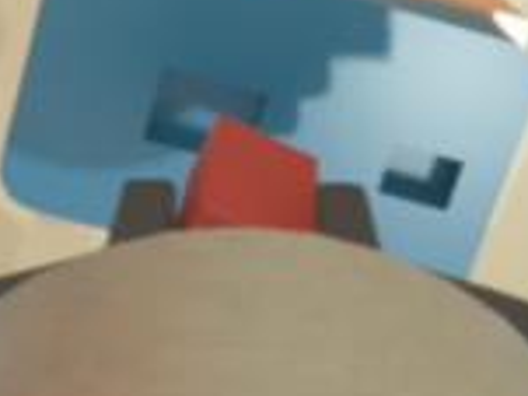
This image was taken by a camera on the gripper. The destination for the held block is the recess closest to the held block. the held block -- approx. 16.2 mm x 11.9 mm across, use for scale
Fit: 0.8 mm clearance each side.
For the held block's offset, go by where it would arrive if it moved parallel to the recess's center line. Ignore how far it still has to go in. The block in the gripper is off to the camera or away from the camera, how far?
Away from the camera, 1.9 mm.
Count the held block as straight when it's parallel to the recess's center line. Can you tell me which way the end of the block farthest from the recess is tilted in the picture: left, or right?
Left
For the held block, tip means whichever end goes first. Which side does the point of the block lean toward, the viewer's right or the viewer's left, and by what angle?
The viewer's right, 4°
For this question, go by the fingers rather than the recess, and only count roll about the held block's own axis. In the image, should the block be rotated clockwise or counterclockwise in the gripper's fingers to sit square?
counterclockwise
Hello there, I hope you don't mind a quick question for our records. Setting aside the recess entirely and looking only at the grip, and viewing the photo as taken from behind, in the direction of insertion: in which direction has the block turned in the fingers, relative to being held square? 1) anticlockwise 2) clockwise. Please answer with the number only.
2
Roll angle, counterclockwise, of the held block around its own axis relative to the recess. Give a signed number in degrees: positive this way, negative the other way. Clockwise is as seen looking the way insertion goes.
-9
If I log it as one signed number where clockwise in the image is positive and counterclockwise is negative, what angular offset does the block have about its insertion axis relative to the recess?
9°
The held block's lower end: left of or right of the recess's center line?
Right
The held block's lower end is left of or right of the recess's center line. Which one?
Right
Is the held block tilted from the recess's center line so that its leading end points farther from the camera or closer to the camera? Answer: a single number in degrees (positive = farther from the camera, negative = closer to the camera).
-8
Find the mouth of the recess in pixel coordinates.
(204, 117)
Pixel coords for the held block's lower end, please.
(252, 163)
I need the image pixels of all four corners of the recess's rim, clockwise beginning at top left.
(163, 65), (267, 95), (245, 167), (142, 139)
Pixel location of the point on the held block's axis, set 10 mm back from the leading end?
(247, 204)
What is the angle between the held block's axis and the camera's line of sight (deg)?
34
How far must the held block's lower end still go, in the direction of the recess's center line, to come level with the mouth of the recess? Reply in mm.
12.0 mm
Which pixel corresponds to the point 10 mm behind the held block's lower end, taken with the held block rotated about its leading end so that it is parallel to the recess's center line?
(252, 195)
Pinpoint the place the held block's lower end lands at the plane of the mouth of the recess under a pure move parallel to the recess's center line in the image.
(252, 131)
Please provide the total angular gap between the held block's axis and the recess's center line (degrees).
9
